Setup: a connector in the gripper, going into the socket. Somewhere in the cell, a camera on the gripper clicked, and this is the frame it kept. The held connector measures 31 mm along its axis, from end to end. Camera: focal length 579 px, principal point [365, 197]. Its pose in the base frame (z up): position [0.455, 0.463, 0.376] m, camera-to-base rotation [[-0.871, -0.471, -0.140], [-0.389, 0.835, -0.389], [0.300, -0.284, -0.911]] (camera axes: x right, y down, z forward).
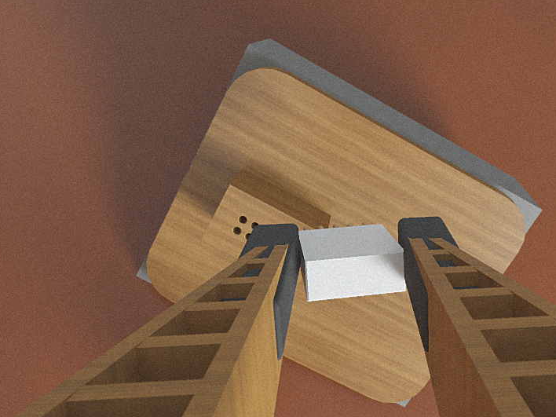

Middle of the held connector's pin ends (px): [335, 234]
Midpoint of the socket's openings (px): [263, 237]
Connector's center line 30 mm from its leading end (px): [355, 274]
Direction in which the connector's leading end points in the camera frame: [-0.17, -0.19, 0.97]
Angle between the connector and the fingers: 8°
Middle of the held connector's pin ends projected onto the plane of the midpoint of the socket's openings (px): [338, 216]
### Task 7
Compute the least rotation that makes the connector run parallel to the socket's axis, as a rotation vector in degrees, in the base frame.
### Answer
[-11, 5, -4]
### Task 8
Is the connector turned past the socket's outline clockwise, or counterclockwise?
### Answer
counterclockwise
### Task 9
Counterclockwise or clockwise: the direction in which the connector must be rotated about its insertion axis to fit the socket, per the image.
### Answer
clockwise
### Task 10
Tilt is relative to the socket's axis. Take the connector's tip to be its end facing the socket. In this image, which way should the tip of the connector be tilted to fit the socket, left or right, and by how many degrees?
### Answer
Right, 8 degrees
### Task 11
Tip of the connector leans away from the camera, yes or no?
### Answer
Yes
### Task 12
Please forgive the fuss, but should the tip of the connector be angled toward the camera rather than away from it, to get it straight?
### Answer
Yes
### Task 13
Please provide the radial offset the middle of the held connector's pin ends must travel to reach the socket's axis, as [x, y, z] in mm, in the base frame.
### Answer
[14.1, 11.6, -9.4]
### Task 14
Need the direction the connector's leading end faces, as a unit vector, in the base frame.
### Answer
[0.10, -0.47, -0.88]
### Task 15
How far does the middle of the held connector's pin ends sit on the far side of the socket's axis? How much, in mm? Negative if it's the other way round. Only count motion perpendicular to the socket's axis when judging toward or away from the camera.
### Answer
-12.1
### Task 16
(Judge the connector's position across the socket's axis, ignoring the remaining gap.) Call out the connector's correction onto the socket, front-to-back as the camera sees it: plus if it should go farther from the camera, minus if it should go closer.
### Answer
+12.1 mm
